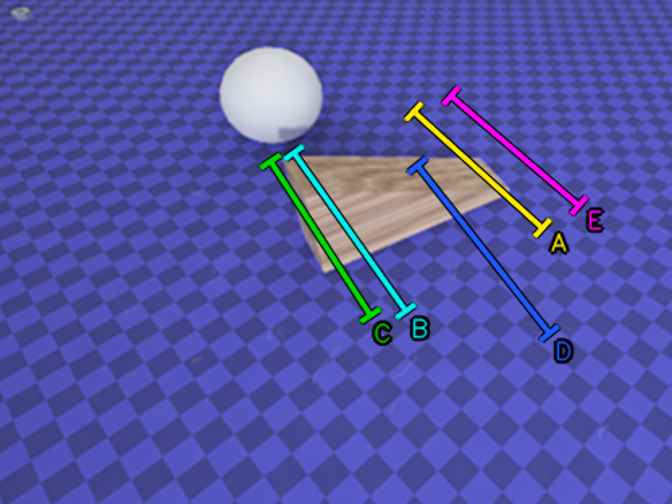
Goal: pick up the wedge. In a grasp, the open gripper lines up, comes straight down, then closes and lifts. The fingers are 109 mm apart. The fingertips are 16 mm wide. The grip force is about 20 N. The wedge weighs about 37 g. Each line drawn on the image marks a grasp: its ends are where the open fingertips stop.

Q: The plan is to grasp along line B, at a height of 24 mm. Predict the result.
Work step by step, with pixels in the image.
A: Open fingertips: (293, 152) and (405, 310)
Way in: clear.
The fingers overlap it by 19 mm from their tips.
Width at the pads: 29 mm
Once gripped, the pads press on it about 5° from head-on.
Weight: about 37 g
Center of mass: (380, 199), 22 mm horizontally from the middle of where it's gripped
The pads can hold that.
Answer: It's held firmly, and lifts cleanly.
